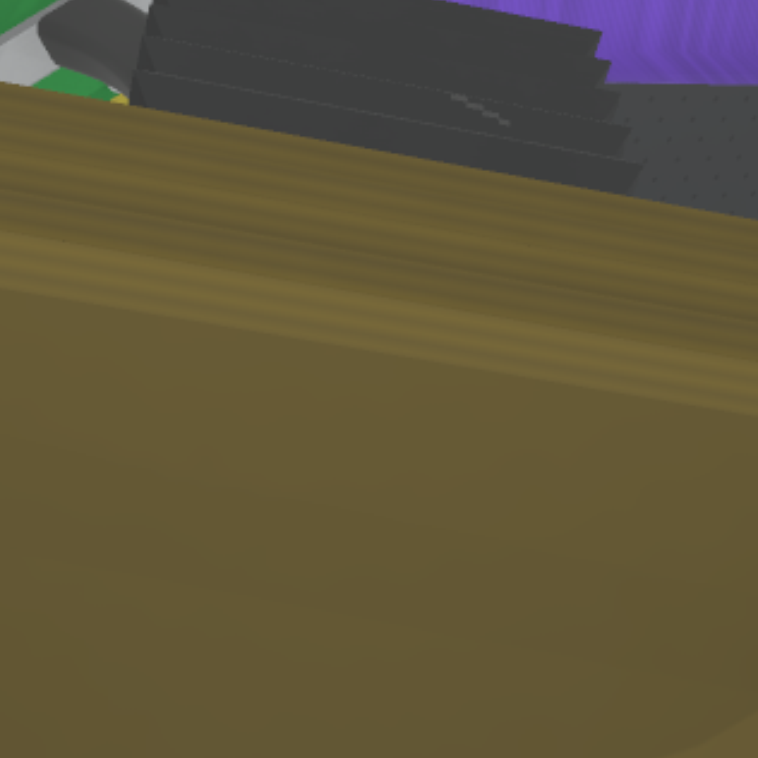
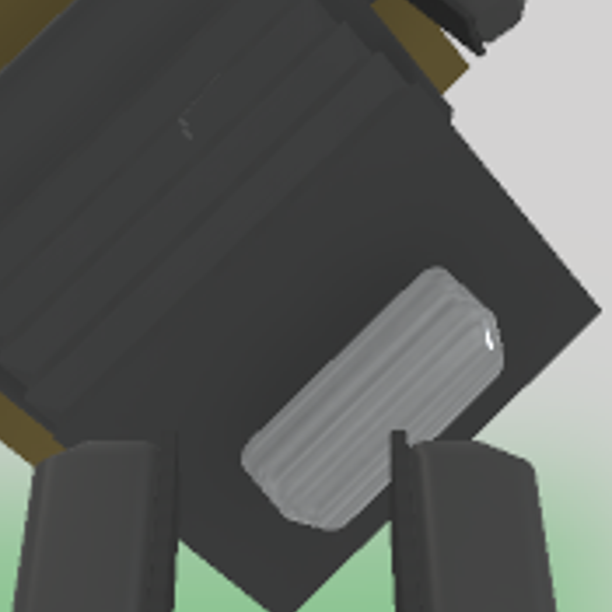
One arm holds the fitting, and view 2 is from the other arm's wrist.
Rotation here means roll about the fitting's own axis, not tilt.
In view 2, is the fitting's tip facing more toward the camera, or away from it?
Toward
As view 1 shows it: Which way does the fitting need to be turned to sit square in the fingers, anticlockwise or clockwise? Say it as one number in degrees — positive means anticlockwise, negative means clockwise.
12.1
